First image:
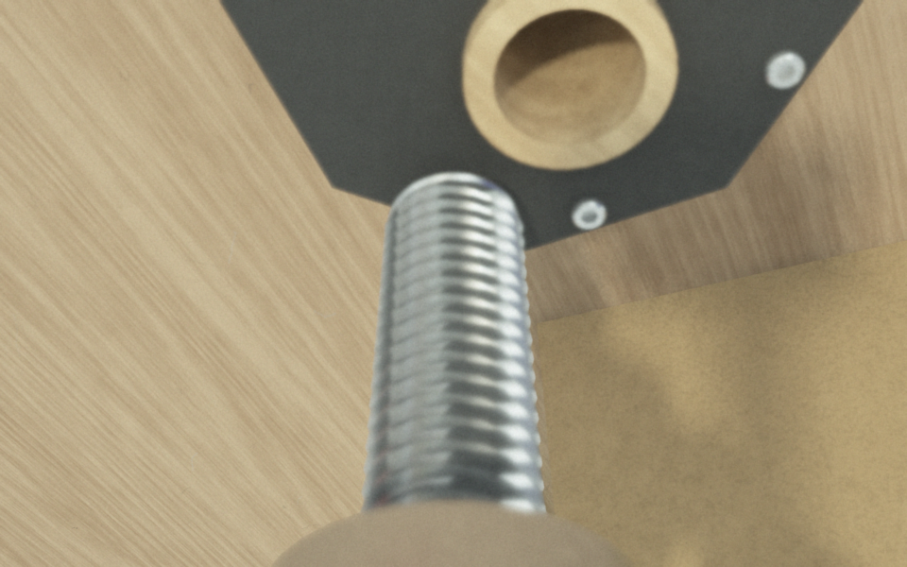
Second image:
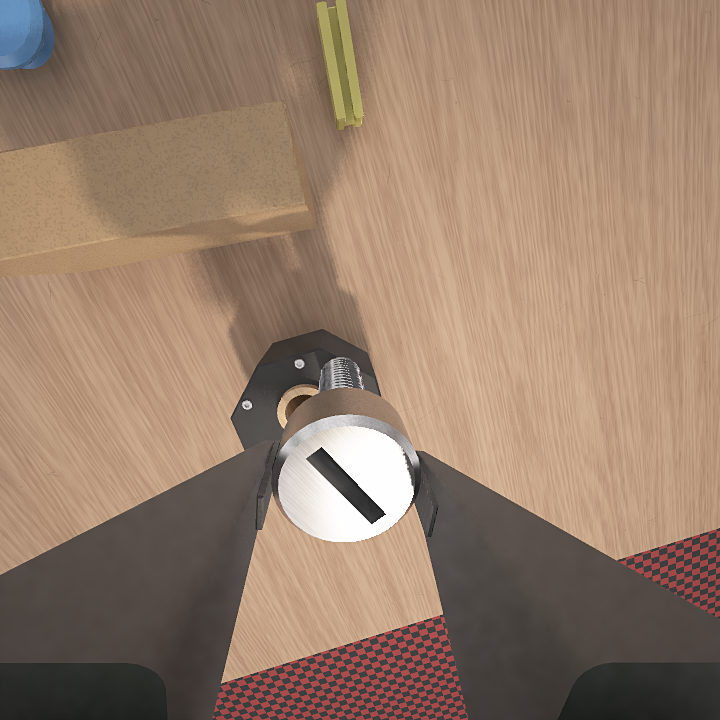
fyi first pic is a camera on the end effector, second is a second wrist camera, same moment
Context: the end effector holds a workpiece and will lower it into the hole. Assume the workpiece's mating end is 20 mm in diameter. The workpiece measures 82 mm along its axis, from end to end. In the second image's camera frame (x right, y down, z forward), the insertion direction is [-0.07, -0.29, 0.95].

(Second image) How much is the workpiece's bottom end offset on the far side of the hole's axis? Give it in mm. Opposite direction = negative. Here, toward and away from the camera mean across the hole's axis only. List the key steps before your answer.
The second image: leading end at (340, 375), hole at (305, 413)
The first image: leading end at (453, 224), hole at (569, 80)
Let g be the gap along the axis, d the offset away from the second image's camera, and s the offset to the right in the second image
s ≈ 15.8 mm
In the second image it looks -20.1 mm out along the axis: 0.44 g + 0.89 d - 0.09 s = -20.1
In the first image it looks 16.8 mm out along the axis: 0.5 g - 0.85 d - 0.18 s = 16.8
Solving: g = 2.0 mm, d = -22.0 mm
=> -22.0
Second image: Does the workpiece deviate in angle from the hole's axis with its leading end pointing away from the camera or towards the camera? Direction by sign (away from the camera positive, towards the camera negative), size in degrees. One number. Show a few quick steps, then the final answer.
If it were straight, the workpiece would be seen about 20° from end-on
It's seen about 20° from end-on
Its back end leans 20 - 20 = 0°
=> 0
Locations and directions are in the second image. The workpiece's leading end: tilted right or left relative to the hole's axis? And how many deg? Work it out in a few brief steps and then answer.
Leading end at (340, 375)
50 mm back along its center line: (343, 425)
If it were straight, that would be at (343, 425)
The difference has a component of 0.0 px right
At about 2.94 px/mm, that's 0.0 / 2.94 = 0.0 mm
Its back end leans asin(0.0 / 50) = 0° that way
=> 0 degrees
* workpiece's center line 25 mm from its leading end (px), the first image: (453, 345)
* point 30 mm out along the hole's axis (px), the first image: (594, 218)
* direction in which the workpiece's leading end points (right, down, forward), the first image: [0.00, -0.66, 0.75]
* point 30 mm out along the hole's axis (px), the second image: (299, 445)
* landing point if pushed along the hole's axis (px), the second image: (340, 374)
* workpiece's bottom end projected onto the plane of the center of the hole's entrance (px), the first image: (453, 215)
